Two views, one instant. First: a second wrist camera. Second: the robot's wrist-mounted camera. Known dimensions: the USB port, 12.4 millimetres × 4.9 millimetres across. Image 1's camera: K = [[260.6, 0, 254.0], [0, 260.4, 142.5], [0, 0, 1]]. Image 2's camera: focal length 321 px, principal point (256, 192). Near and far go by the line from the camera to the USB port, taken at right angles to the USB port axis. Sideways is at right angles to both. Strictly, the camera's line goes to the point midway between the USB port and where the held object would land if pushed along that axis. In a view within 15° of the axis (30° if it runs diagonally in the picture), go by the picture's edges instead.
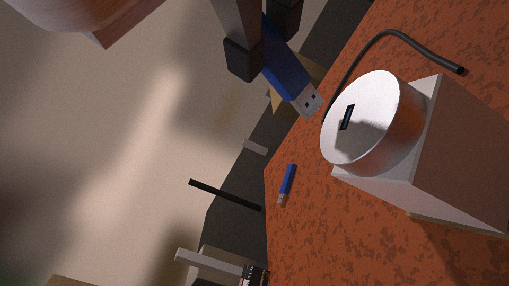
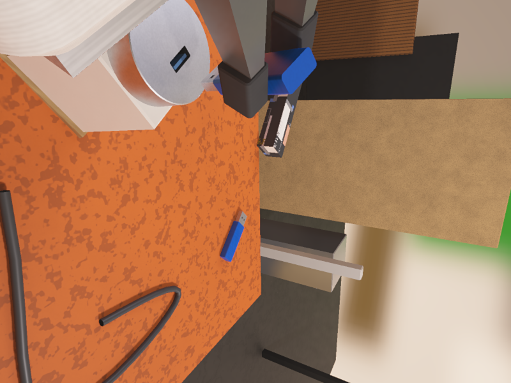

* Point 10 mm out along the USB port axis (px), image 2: (198, 55)
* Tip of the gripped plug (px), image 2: (212, 77)
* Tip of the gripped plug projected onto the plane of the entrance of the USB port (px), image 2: (193, 80)
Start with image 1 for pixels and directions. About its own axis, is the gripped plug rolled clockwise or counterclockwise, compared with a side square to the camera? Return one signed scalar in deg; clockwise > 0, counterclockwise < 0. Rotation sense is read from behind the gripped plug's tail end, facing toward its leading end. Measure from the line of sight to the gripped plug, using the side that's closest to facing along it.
-33
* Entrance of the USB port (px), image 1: (347, 117)
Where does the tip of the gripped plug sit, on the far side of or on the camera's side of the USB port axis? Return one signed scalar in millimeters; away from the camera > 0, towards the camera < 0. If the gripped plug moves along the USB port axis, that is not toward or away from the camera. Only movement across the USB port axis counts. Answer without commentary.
9.3
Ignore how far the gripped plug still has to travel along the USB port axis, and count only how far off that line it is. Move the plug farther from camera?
No
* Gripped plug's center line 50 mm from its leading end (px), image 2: (299, 70)
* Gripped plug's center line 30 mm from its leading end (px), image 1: (273, 58)
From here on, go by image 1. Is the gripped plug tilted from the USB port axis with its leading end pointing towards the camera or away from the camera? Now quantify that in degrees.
Away, 1°
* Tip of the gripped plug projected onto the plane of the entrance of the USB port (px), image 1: (332, 120)
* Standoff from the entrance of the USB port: 10.6 mm
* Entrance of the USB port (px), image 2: (180, 59)
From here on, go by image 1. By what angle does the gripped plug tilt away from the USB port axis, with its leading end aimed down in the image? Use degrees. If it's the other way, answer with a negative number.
20
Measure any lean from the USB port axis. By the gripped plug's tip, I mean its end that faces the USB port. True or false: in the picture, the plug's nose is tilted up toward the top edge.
False
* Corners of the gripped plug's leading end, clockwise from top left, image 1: (317, 101), (324, 100), (310, 119), (303, 119)
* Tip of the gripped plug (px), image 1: (314, 110)
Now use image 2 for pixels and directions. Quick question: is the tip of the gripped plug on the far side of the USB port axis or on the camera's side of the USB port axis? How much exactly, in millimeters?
Far side, 4.9 mm
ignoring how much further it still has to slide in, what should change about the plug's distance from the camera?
make it closer
